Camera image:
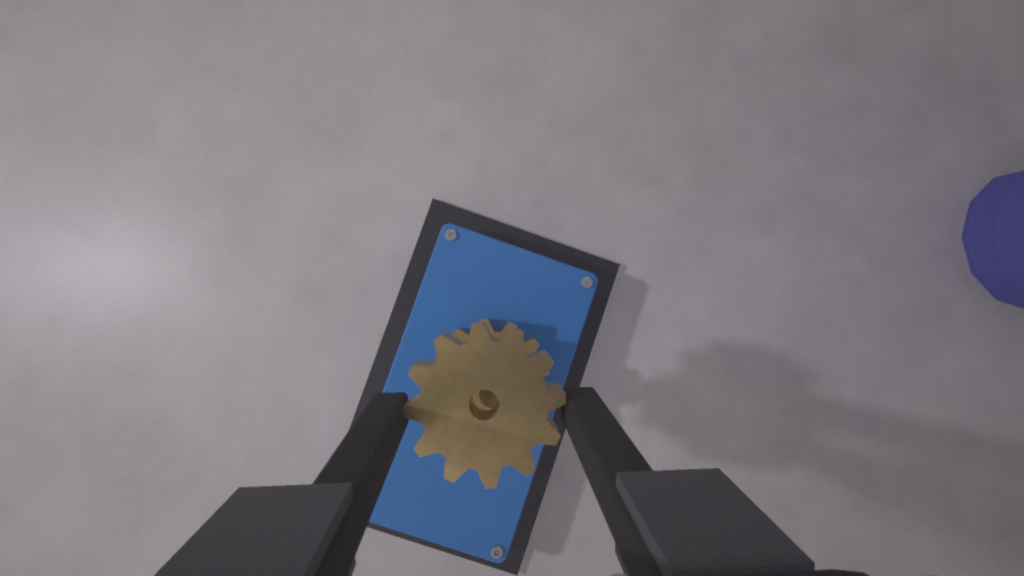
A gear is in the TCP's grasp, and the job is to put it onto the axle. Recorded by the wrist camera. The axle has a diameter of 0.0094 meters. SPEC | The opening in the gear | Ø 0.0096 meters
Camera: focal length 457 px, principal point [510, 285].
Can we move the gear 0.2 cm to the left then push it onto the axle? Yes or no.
No. That move goes the wrong way. Tilt the gear's rear end 3.0 deg to the right, pivoting on its leading end. Move the gear 0.2 cm to the right. Then slide it straight on.
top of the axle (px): [492, 394]
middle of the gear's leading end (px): [486, 396]
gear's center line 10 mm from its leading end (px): [484, 402]
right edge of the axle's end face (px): [505, 394]
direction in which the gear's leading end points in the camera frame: [-0.01, 0.04, 1.00]
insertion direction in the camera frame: [-0.06, 0.05, 1.00]
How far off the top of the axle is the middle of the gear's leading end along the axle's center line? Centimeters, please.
Unclear from nearly end-on: about 0.1 to 1.8 cm. A look from the side would settle it.
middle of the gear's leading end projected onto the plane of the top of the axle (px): [486, 394]
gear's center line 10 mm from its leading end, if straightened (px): [486, 402]
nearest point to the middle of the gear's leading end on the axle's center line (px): [492, 396]
